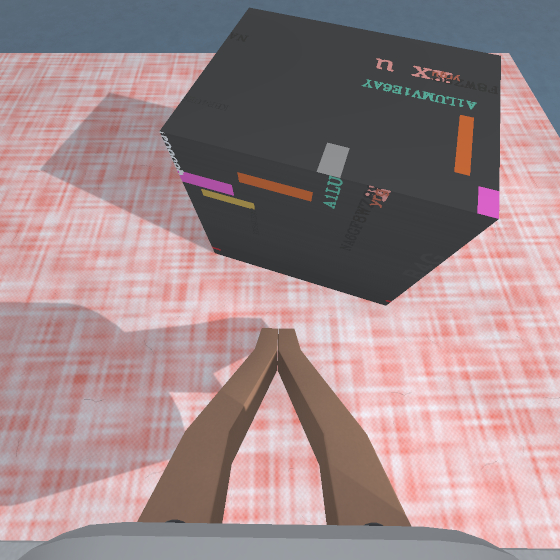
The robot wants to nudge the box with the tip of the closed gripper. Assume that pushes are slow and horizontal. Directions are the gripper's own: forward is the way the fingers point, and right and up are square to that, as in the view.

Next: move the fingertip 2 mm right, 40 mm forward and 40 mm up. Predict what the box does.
It slides, and turns clockwise by about 10° (seen from above).

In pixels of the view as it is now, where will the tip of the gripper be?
[283, 243]

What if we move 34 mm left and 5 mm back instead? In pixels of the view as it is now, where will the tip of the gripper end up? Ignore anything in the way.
[209, 343]

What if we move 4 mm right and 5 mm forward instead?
[285, 333]
